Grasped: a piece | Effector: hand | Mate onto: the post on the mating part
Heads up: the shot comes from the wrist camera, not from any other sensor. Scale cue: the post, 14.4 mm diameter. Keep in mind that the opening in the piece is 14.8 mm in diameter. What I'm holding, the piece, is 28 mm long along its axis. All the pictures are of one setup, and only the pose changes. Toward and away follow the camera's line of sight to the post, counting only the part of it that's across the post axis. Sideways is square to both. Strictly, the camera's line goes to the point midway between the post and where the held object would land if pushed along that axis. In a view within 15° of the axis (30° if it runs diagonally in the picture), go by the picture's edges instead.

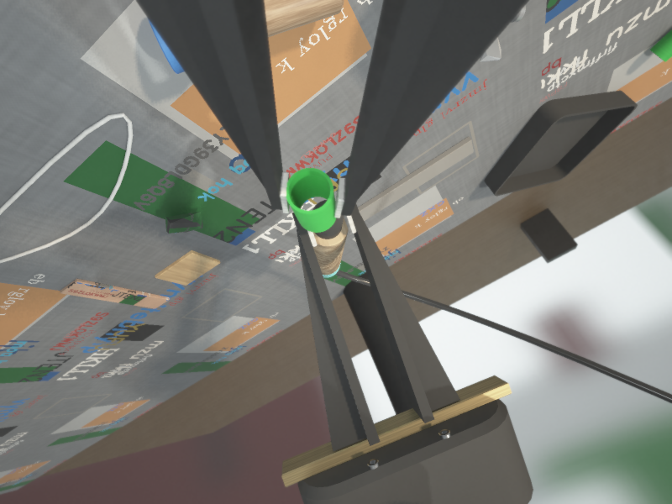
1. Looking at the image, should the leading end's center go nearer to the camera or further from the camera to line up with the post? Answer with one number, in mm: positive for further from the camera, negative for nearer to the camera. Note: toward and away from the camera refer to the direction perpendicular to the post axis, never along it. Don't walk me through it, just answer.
1.2
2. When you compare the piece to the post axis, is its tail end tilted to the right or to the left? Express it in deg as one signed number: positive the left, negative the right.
4.8
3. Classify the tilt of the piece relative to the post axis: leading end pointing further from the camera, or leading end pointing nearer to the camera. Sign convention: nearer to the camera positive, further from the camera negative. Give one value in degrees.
-2.5
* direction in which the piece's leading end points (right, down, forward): [0.05, 0.19, 0.98]
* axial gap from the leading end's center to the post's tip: 1.4 mm

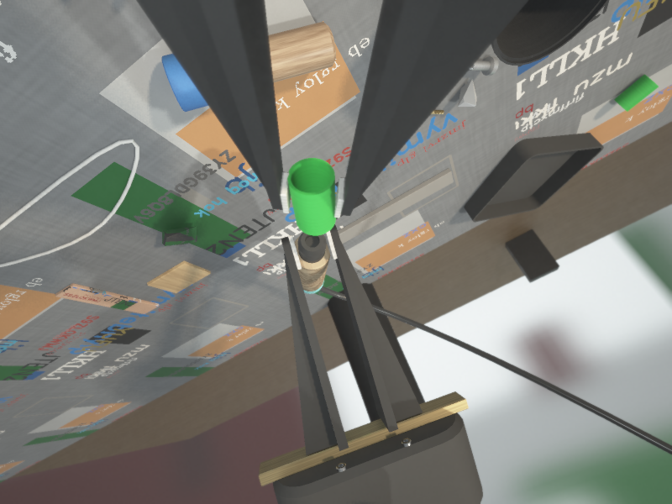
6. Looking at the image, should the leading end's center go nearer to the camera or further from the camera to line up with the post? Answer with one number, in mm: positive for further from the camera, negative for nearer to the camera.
-2.4
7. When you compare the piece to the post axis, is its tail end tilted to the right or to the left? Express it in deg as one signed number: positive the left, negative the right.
5.7
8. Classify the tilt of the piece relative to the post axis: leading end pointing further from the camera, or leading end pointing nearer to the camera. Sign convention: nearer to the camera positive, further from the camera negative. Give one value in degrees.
13.1
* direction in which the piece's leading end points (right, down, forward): [0.01, 0.47, 0.88]
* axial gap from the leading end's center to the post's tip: 25.1 mm

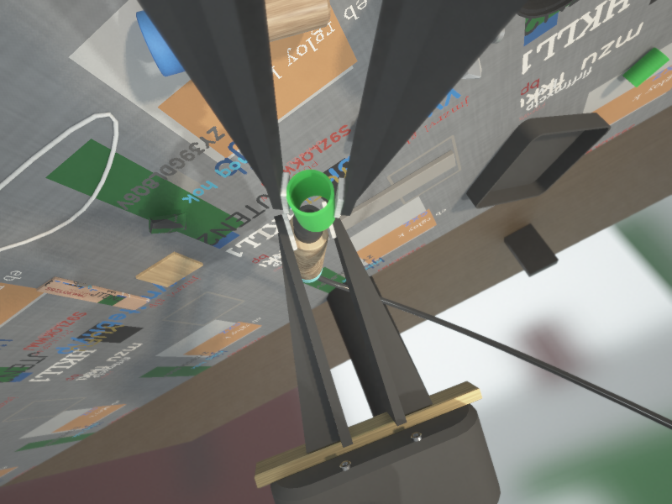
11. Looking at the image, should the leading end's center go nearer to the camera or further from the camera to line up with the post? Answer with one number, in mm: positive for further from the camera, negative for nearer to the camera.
0.4
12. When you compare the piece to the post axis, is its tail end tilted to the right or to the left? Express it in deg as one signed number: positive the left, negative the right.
5.8
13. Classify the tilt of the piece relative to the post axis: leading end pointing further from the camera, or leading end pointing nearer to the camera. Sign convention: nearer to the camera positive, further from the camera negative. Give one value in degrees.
-6.2
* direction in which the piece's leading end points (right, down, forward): [0.03, 0.15, 0.99]
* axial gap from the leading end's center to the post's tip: 6.3 mm

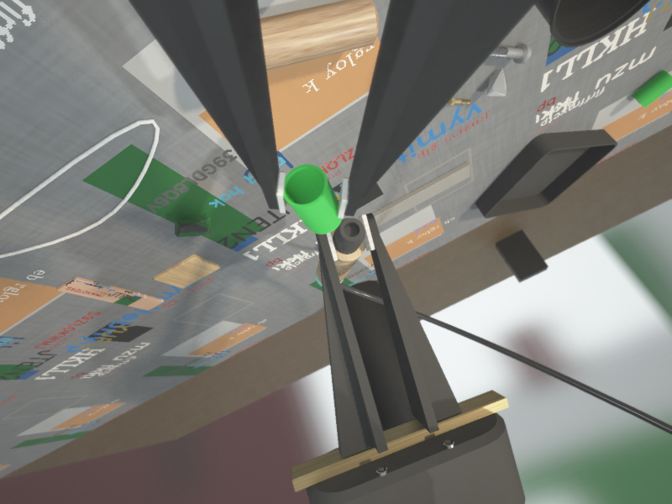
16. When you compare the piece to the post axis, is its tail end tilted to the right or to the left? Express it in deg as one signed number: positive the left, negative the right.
18.4
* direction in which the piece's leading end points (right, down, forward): [0.21, 0.30, 0.93]
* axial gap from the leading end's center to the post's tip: 11.1 mm

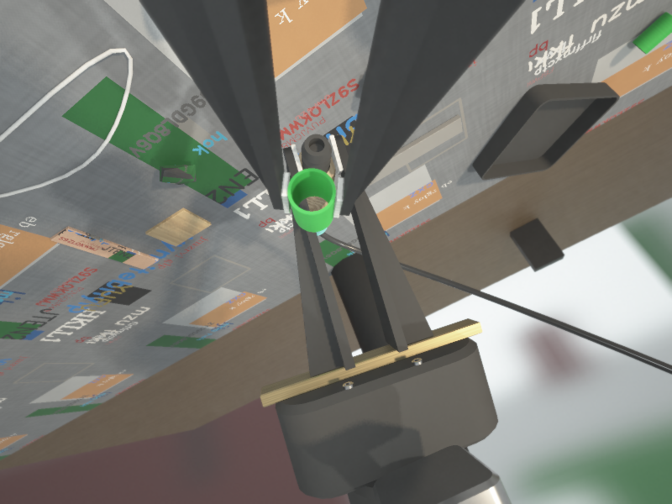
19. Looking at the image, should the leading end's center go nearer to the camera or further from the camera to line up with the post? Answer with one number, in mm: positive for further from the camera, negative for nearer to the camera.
33.8
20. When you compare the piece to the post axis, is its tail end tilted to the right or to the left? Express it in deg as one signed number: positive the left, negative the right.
2.1
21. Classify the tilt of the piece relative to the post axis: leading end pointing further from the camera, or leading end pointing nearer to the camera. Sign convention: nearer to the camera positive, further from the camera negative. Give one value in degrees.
-4.0
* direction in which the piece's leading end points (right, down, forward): [-0.03, 0.17, 0.99]
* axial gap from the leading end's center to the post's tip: 2.5 mm

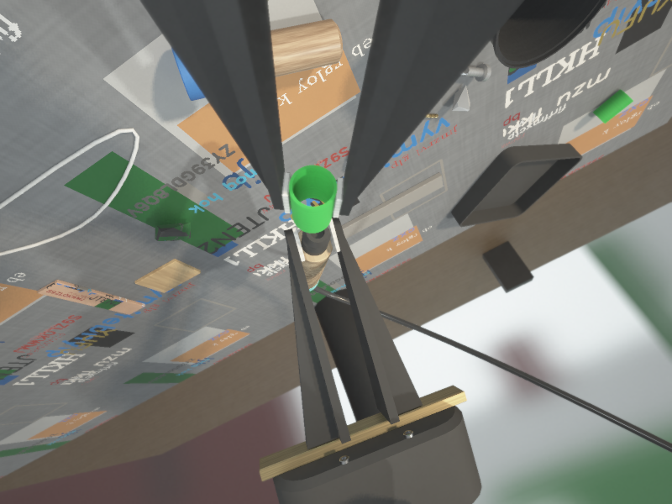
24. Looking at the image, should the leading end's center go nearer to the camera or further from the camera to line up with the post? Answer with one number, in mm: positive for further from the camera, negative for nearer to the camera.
1.6
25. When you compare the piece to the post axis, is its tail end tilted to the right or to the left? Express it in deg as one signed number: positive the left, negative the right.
2.9
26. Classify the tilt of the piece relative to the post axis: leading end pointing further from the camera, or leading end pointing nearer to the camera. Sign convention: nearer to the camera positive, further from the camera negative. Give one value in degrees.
-2.2
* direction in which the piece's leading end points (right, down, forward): [-0.08, 0.25, 0.97]
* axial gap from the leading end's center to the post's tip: 24.2 mm

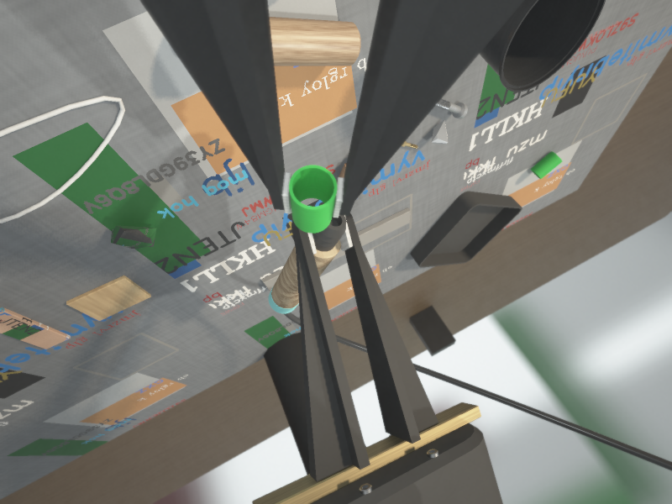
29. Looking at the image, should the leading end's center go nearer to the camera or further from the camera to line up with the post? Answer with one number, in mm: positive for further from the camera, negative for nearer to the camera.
7.8
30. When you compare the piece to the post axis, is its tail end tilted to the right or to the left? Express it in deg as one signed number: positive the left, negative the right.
7.7
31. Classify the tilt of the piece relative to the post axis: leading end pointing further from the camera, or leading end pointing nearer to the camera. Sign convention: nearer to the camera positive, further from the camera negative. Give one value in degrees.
-17.6
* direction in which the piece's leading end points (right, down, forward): [-0.08, 0.25, 0.97]
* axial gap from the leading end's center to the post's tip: 5.3 mm
